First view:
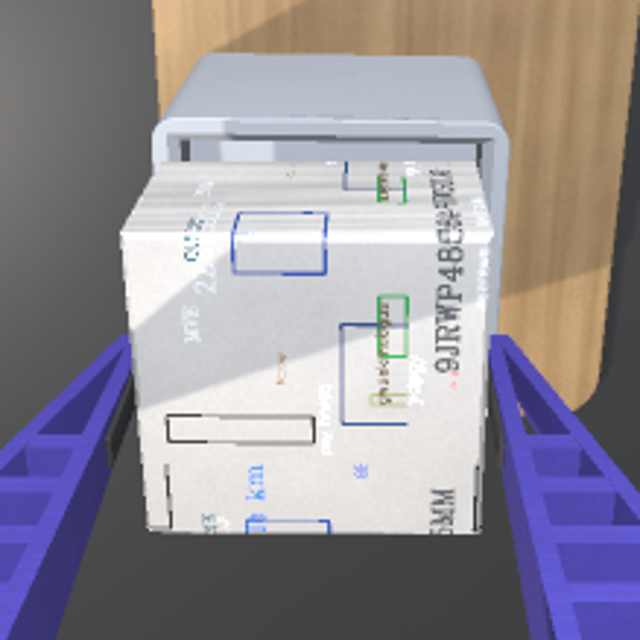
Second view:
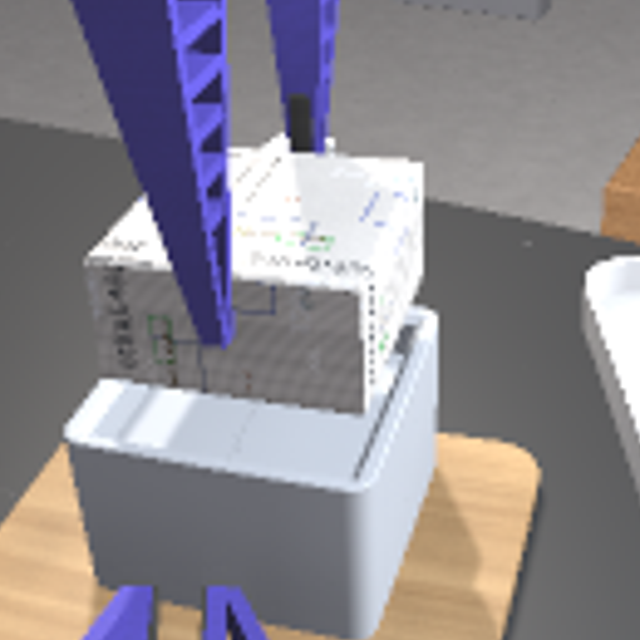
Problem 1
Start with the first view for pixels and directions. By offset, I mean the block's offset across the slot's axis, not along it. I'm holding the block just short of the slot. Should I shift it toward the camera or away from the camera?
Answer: I should shift it away from the camera.

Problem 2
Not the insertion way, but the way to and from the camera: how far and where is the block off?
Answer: 3.0 mm too close to the camera

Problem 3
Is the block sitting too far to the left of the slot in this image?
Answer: Yes

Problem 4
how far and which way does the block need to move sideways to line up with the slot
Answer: 1.5 mm right
